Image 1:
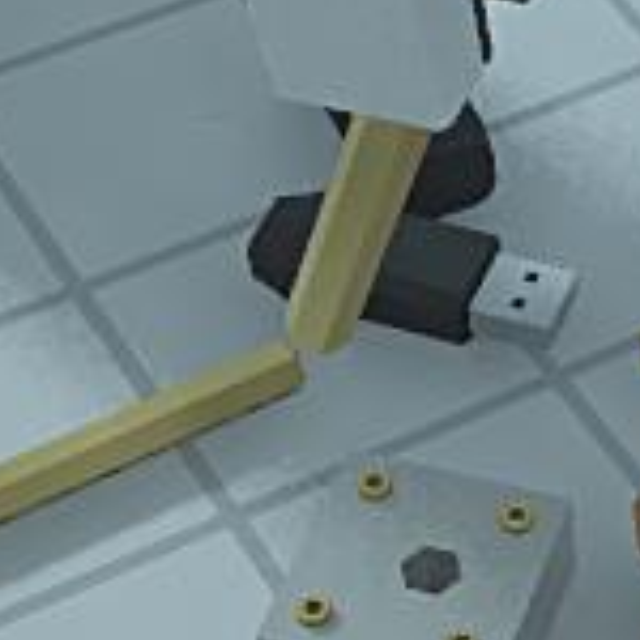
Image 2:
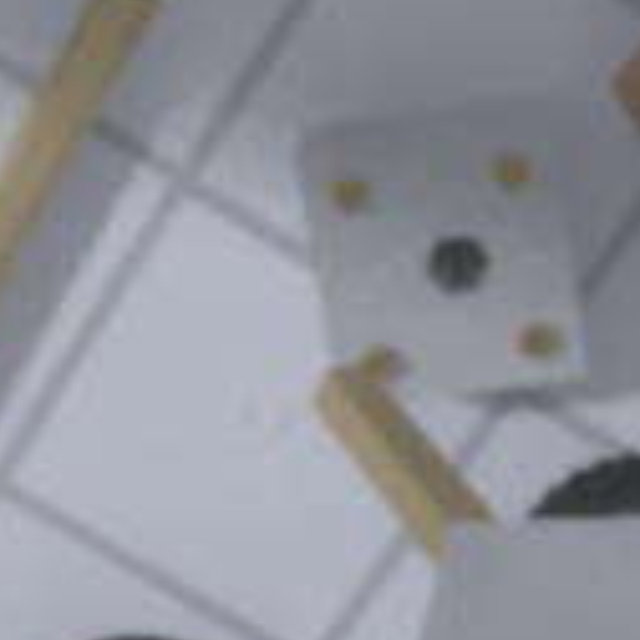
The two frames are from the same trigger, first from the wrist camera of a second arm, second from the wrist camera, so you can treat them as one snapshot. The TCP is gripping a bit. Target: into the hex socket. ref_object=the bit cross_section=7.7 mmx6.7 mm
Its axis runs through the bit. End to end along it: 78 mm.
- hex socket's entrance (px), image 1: [431, 570]
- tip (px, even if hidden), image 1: [316, 330]
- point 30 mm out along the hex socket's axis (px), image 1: [411, 404]
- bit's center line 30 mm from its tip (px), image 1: [372, 178]
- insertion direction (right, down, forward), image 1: [-0.06, 0.59, 0.81]
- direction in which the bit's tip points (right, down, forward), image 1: [-0.37, 0.39, 0.85]
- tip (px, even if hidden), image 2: [346, 394]
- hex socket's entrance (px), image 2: [458, 265]
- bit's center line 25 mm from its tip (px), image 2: [433, 503]
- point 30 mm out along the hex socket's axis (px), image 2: [454, 353]
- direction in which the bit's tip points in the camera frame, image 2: [-0.44, -0.36, 0.82]
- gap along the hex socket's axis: 38.6 mm
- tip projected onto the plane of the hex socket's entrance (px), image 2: [368, 275]
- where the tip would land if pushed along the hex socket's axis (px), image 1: [351, 549]
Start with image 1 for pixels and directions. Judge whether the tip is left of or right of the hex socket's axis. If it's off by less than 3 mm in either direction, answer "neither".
left
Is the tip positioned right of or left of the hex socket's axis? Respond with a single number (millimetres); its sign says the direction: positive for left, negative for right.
9.4
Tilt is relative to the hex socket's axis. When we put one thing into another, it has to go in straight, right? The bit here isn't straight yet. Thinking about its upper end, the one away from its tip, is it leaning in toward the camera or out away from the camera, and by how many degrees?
In toward the camera, 15 degrees.
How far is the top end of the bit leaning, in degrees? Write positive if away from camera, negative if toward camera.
-15°
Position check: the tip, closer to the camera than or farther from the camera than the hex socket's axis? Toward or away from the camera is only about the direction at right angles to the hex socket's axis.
farther
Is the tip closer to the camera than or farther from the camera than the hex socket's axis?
farther
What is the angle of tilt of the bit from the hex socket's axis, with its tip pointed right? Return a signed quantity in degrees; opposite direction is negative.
-16
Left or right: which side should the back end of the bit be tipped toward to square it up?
Left
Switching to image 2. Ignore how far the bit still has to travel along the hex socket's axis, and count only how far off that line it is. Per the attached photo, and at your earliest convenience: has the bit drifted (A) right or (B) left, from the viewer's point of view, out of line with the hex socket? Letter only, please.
B
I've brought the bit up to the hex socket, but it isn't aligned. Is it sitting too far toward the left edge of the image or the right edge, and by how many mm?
The left edge, 10.3 mm
